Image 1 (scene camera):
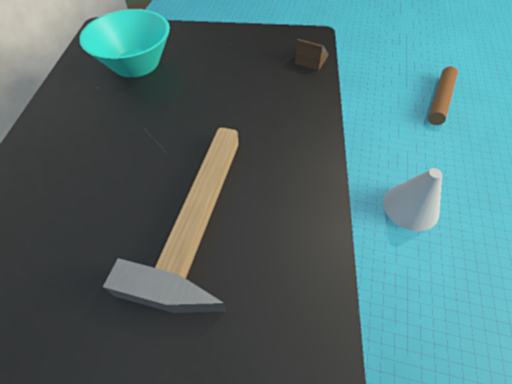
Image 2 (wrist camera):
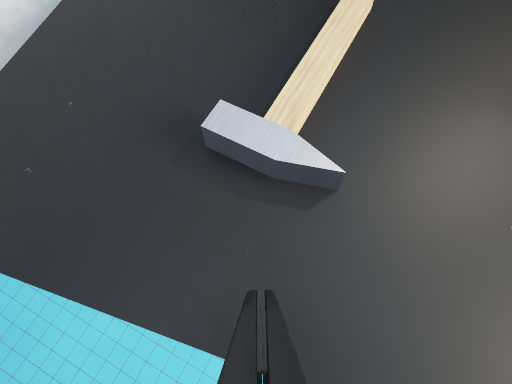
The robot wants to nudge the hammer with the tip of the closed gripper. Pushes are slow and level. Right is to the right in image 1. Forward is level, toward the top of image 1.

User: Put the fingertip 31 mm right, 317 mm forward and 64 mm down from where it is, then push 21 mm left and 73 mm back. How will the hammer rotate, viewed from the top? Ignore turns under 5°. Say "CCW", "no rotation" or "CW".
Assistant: no rotation
